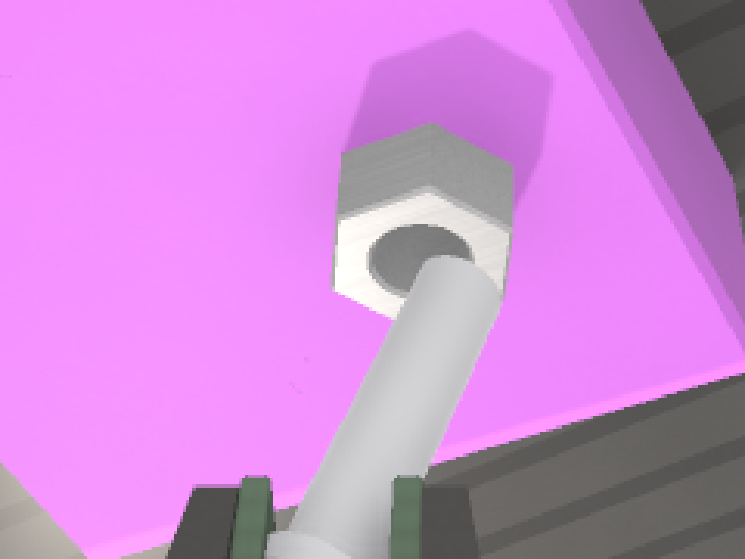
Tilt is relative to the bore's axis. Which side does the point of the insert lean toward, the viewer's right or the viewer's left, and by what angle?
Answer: The viewer's right, 21°

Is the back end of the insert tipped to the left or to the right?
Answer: left

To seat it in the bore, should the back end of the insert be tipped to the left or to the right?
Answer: right

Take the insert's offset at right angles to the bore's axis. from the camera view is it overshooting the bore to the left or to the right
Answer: to the right

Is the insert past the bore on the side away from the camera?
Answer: No
